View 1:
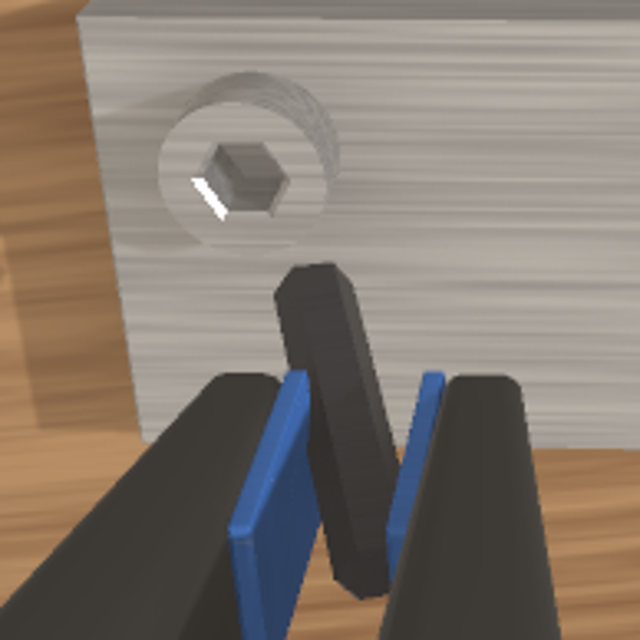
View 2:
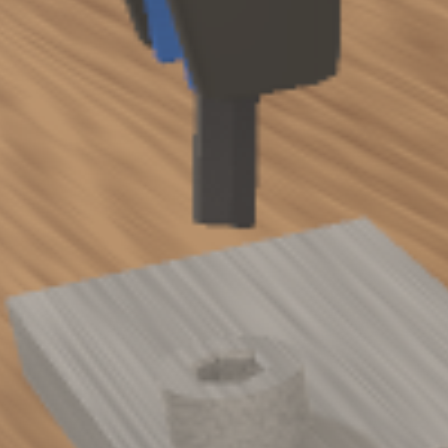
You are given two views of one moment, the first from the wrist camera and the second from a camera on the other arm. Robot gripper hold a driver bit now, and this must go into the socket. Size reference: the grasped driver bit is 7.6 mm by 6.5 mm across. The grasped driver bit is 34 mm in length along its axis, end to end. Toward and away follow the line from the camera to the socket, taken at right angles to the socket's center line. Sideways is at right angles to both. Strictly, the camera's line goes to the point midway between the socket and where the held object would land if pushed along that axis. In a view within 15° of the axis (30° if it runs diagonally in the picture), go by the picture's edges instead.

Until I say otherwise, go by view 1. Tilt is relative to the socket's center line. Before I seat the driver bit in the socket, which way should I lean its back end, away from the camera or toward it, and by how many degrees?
Toward the camera, by 8 degrees.
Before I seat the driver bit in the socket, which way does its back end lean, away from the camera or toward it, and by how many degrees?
Away from the camera, by 8 degrees.
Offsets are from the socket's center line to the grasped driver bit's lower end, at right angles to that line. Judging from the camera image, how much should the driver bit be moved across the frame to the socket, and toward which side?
10.3 mm toward the left
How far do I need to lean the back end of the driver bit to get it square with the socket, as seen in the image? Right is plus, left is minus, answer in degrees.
-24°
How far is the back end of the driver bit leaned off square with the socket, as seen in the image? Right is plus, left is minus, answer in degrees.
24°
